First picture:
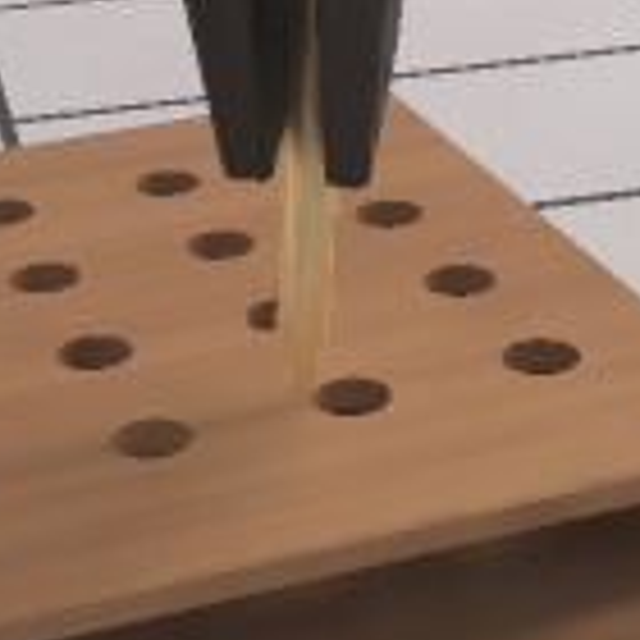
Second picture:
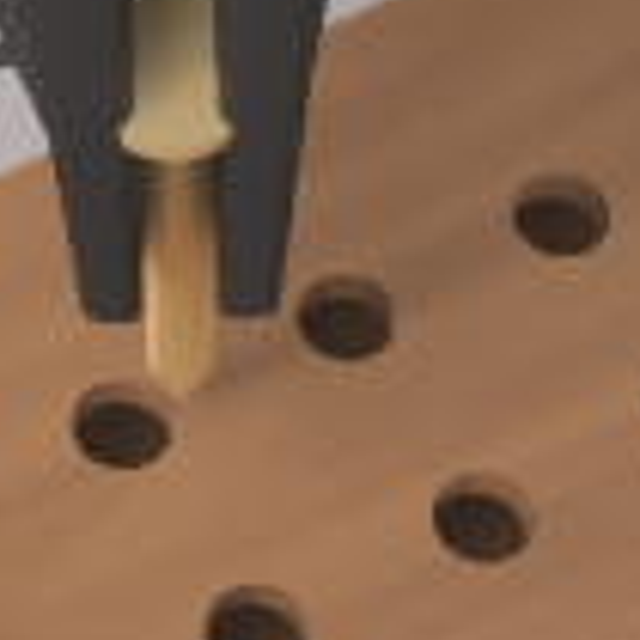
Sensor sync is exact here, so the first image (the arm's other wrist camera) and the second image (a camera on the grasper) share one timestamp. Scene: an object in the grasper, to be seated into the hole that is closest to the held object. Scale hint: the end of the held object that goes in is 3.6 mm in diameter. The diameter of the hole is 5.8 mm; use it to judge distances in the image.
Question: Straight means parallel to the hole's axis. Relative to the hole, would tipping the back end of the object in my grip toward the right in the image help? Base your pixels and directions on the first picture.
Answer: No
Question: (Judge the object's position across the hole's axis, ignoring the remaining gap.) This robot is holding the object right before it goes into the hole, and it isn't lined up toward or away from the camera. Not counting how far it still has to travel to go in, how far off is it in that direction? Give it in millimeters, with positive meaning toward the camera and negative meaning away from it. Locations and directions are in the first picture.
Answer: +1.2 mm
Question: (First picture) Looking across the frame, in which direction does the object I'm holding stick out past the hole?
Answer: To the left.
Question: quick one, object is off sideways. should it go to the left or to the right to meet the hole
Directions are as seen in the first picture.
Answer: to the right
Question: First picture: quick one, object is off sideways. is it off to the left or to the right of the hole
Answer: to the left
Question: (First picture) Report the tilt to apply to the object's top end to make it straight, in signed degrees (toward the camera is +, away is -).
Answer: +7°
